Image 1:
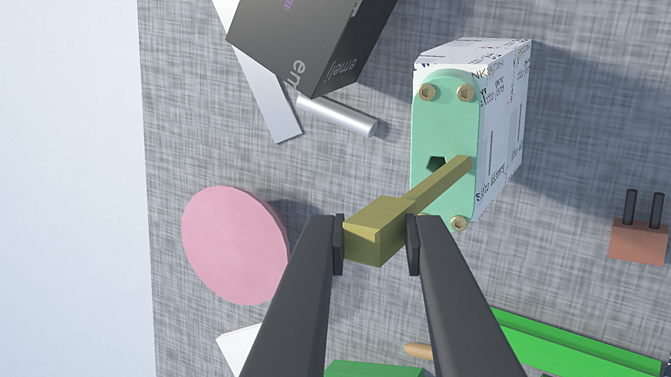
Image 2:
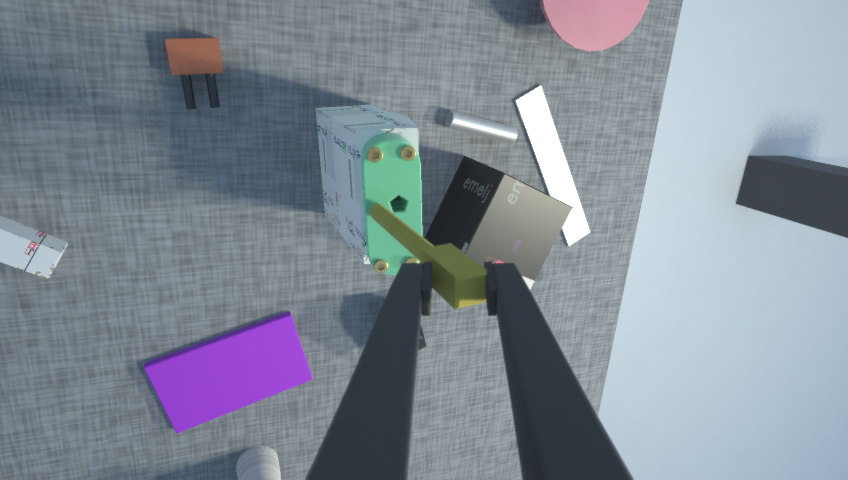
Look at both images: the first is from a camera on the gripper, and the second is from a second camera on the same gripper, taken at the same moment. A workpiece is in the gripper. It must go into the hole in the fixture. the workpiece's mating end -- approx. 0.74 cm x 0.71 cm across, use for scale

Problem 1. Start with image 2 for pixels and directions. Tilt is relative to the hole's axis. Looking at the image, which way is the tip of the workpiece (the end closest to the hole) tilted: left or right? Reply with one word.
left

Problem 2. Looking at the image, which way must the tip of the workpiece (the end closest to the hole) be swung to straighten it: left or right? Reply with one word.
right

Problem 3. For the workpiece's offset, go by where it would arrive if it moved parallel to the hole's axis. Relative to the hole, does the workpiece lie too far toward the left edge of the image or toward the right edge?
It lies too far toward the left edge.

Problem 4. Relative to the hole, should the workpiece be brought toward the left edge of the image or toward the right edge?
It should be brought toward the right edge.

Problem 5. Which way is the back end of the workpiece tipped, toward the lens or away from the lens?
Away from the lens

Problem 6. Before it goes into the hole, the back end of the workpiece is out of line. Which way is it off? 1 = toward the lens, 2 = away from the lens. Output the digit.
2

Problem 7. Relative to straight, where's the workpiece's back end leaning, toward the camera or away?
It's leaning away from the camera.
